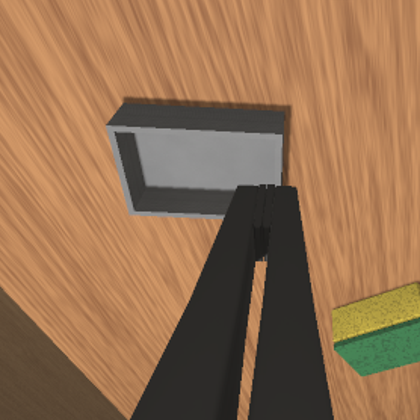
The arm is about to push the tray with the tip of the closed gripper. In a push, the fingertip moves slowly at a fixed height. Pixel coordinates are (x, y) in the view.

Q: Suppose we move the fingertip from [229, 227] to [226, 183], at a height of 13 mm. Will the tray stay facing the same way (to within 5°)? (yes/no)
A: no
